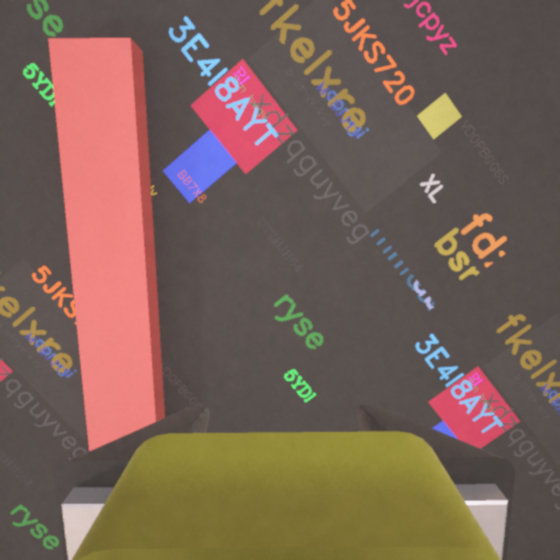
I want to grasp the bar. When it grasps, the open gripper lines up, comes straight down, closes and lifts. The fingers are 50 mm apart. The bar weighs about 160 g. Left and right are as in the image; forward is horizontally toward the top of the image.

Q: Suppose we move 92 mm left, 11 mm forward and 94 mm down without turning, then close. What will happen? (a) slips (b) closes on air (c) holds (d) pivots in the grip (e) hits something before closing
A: c

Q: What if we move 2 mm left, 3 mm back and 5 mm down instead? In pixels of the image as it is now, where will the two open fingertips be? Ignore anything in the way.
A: (206, 412) and (349, 411)

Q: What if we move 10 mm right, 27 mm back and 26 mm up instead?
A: (230, 547) and (405, 545)

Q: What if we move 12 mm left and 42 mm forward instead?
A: (168, 292) and (325, 290)

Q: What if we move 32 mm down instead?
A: (222, 374) and (343, 373)

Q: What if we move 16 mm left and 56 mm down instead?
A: (195, 353) and (301, 352)

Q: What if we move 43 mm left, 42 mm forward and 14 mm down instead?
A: (92, 283) and (232, 281)

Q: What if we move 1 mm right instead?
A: (210, 412) and (358, 410)

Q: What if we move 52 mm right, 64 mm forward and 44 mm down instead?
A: (348, 217) and (469, 215)
